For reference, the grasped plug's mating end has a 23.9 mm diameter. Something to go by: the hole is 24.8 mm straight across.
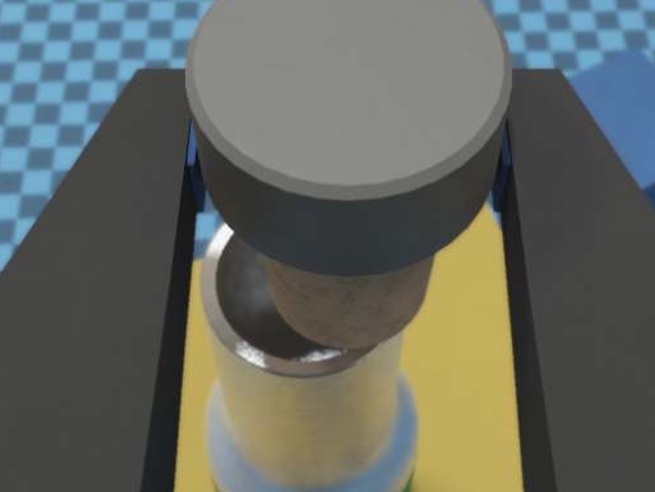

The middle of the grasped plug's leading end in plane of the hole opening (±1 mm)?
No
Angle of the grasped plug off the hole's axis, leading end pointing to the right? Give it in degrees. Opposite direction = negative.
1
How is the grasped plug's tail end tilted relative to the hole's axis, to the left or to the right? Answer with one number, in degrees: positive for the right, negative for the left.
-1
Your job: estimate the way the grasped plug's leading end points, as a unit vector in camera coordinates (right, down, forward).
[0.00, 0.62, 0.79]
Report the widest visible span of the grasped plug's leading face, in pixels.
159
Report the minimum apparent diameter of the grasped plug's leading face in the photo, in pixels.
141
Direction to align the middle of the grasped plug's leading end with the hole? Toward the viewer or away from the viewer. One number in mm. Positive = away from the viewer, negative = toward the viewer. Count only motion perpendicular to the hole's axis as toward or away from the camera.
2
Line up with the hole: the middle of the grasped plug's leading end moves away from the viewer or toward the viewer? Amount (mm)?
2 mm away
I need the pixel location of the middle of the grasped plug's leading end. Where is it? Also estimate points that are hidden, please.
(348, 274)
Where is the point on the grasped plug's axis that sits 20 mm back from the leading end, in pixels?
(348, 192)
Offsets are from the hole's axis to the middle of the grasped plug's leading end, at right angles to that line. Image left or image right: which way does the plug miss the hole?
Image right
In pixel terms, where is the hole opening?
(304, 276)
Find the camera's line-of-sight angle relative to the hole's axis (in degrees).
26
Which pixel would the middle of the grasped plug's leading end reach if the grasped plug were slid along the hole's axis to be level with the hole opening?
(348, 291)
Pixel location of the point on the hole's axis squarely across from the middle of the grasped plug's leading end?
(303, 259)
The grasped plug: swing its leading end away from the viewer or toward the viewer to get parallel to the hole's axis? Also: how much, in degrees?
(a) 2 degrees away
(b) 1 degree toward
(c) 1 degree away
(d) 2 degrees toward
a
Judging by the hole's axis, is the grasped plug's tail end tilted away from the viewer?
Yes
